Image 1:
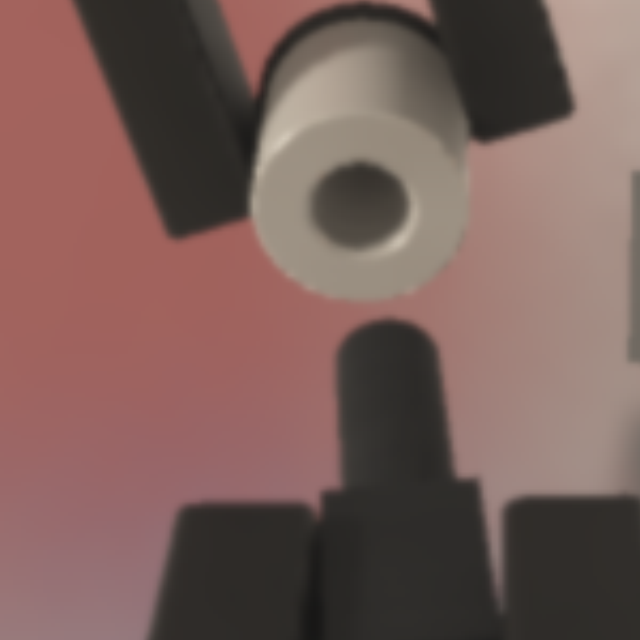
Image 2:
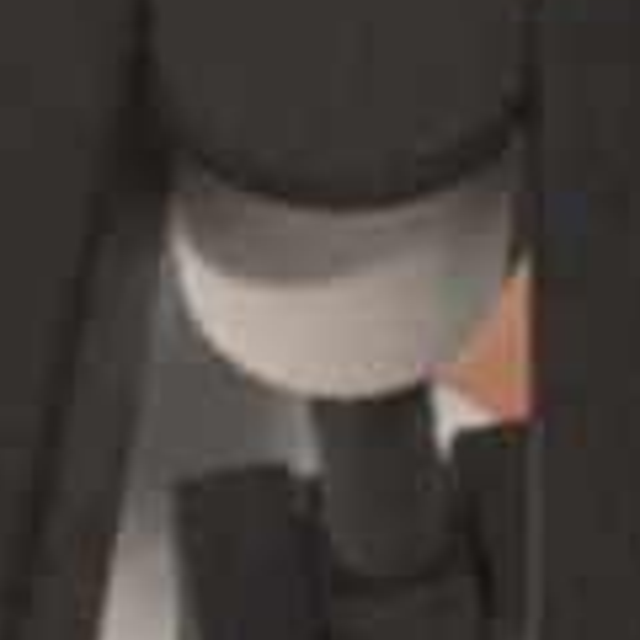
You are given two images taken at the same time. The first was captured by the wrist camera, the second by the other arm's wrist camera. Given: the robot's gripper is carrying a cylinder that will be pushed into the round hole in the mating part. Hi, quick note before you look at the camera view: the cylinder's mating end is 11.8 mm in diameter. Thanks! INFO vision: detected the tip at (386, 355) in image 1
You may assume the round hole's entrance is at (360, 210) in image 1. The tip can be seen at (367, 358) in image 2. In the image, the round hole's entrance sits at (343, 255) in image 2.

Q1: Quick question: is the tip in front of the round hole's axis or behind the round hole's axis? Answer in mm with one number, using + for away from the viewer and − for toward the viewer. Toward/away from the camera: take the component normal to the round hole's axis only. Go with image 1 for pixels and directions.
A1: +4.3

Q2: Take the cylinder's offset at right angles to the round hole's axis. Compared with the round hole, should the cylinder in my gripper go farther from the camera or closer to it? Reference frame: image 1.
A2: It should go closer to the camera.
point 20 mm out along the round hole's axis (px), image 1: (355, 299)
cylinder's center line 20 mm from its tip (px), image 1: (396, 463)
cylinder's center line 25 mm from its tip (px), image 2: (382, 488)
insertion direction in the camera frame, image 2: [0.01, -0.68, -0.74]
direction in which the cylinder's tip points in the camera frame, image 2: [-0.06, -0.66, -0.75]
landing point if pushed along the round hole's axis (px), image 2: (369, 202)
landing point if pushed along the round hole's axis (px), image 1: (390, 242)

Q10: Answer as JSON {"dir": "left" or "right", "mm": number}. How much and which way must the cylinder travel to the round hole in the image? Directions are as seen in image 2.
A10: {"dir": "left", "mm": 2.1}
